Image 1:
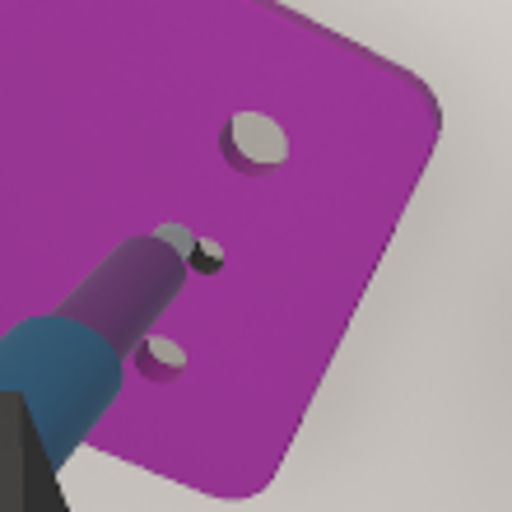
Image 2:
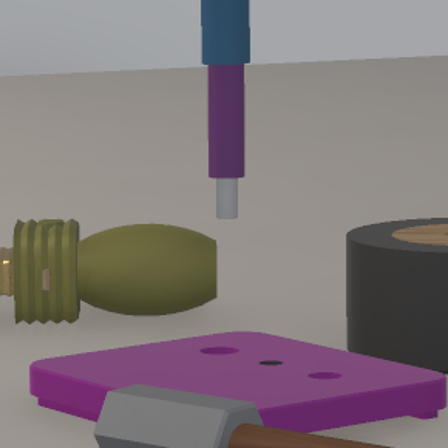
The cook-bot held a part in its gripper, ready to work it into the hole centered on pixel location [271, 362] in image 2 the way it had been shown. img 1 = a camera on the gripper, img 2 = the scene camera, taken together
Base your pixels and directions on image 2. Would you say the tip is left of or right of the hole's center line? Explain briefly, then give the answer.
Tip at (227, 218), hole at (271, 362)
Gap along the axis ≈ 23.1 mm
Pushed straight in, it lands at (228, 353)
Its miss has a component of 42.4 px left
Scale that way ≈ 6.01 px/mm
Offset = 42.4 / 6.01 = 7.1 mm
Final answer: Left
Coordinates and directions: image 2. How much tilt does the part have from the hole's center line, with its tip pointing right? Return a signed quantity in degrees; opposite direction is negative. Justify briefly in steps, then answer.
Tip at (227, 218)
30 mm back along its center line: (225, 39)
If it were straight, that would be at (225, 39)
The difference has a component of 0.4 px right
At about 6.05 px/mm, that's 0.4 / 6.05 = 0.1 mm
Its rear end leans asin(0.1 / 30) = 0° that way
Final answer: 0
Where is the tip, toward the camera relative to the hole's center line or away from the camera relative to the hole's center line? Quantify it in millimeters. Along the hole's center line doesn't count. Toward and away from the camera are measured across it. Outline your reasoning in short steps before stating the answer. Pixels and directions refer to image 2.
Image 2: tip at (227, 218), hole at (271, 362)
Image 1: tip at (174, 240), hole at (205, 256)
Let g be the gap along the axis, d the offset away from image 2's camera, and s the offset to the right in image 2
s ≈ -7.1 mm
In image 2 it looks 24.3 mm out along the axis: 0.98 g + 0.19 d = 24.3
In image 1 it looks 0.5 mm out along the axis: 0.44 g - 0.82 d + 0.37 s = 0.5
Solving: g = 23.1 mm, d = 8.6 mm
Final answer: 8.6 mm away
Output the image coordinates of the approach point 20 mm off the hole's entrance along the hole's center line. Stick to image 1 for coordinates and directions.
(144, 329)
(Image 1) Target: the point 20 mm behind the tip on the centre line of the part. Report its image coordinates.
(93, 330)
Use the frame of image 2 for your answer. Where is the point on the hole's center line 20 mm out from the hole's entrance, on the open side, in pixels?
(270, 243)
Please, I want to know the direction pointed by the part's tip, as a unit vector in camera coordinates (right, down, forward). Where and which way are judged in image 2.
[0.03, 0.99, 0.15]
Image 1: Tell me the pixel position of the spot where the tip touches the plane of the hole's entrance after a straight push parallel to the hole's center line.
(241, 166)
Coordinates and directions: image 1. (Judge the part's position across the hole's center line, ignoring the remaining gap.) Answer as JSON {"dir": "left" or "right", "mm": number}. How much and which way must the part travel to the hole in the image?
{"dir": "left", "mm": 5.2}
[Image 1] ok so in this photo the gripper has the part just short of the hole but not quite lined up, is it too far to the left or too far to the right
too far to the right
